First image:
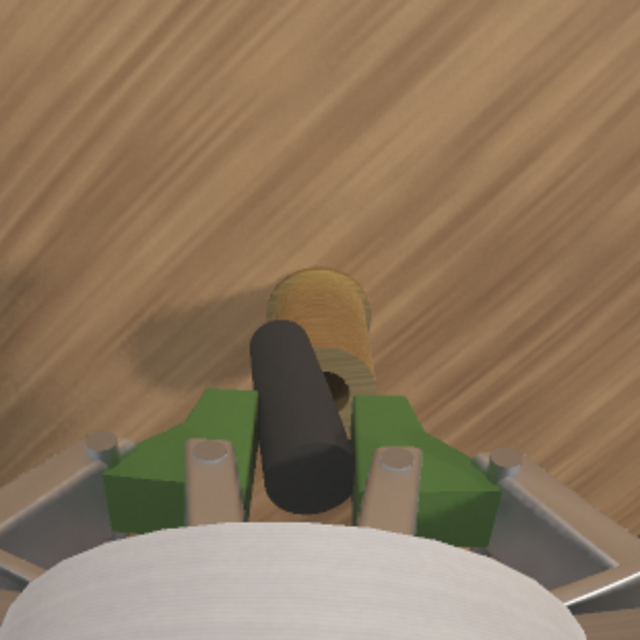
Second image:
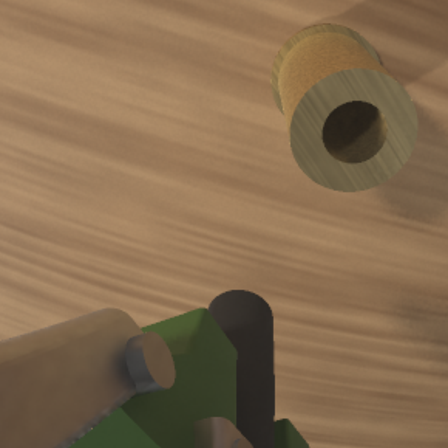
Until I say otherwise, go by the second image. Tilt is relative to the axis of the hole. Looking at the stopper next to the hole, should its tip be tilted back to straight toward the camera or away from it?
Its tip should be tilted back toward the camera.
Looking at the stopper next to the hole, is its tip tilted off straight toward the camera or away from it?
Its tip is tilted off away from the camera.
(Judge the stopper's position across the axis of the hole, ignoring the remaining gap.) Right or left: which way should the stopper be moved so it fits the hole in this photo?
right
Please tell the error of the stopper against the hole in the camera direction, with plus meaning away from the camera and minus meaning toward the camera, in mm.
+17.3 mm
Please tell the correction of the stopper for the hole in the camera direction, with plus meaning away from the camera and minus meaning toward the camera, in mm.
-17.3 mm
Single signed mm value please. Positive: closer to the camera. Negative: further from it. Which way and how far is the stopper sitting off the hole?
-17.3
